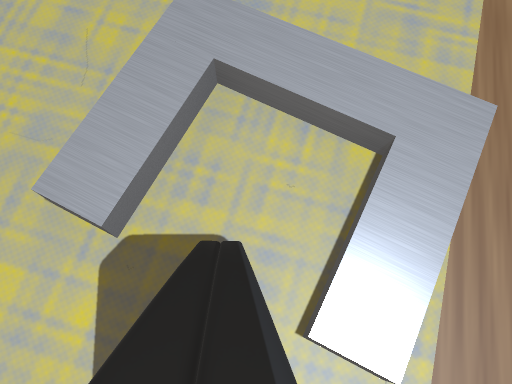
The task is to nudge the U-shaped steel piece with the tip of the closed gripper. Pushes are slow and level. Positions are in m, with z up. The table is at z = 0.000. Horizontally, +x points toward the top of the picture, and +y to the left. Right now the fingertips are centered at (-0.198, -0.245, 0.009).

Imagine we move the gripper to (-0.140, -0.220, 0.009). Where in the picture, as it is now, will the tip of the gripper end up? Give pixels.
(147, 73)

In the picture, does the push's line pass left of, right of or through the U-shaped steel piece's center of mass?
Left of it

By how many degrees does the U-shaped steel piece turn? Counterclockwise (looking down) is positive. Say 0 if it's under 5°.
-20
